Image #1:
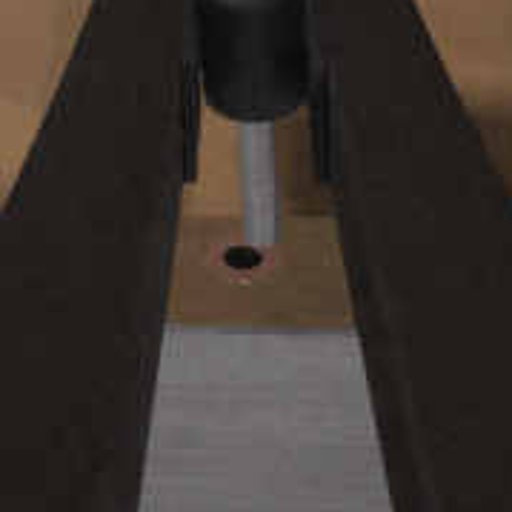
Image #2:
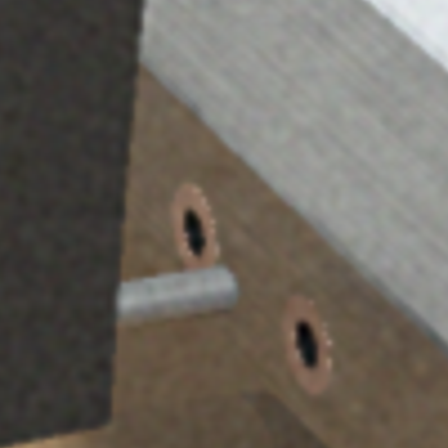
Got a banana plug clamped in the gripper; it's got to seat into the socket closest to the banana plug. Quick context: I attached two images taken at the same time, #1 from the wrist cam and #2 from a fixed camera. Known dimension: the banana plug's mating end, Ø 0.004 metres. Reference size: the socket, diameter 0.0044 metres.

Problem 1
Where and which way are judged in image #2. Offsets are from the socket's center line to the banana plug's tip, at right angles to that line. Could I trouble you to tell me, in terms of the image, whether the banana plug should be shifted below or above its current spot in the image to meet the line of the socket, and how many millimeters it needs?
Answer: Below, 6 mm
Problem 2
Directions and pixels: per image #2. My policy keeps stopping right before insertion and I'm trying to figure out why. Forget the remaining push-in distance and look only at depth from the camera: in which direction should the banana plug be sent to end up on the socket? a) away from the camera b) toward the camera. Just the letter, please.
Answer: a
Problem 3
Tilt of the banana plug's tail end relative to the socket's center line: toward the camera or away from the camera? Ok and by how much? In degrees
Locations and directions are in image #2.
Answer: toward, 3°
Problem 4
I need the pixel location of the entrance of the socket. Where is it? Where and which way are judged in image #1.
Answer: [242, 257]
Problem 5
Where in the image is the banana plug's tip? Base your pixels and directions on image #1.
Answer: [263, 239]
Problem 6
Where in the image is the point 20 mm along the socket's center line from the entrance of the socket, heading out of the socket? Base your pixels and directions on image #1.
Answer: [237, 96]
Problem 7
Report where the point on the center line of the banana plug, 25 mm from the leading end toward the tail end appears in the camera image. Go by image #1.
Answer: [252, 32]
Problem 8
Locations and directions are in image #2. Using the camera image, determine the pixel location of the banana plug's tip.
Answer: [230, 288]
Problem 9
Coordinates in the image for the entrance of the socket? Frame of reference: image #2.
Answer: [306, 344]
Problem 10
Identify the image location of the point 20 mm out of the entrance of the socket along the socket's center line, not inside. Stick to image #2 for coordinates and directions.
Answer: [94, 390]
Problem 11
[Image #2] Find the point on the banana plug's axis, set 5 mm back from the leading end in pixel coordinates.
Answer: [178, 297]
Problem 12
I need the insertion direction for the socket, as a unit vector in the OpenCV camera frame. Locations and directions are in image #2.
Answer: [0.88, -0.21, 0.42]
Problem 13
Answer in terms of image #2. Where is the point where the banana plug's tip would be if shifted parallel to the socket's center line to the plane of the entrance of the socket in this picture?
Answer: [297, 274]
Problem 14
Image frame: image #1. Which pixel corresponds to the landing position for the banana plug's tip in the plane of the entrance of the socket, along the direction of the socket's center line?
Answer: [264, 290]
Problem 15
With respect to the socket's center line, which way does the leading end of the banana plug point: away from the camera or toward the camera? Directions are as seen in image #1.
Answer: away
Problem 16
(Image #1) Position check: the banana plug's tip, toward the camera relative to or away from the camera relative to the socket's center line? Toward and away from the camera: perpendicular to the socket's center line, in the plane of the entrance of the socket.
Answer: toward
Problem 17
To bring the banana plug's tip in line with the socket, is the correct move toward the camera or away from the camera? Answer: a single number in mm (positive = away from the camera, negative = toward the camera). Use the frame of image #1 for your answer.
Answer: 6
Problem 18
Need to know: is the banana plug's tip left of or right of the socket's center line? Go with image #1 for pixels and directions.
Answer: right
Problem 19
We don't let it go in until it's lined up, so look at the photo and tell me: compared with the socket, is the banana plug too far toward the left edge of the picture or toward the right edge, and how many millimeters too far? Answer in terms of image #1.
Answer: Toward the right edge, 2 mm
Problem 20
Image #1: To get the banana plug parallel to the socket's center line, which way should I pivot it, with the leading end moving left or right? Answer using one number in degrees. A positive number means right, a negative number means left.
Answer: -1
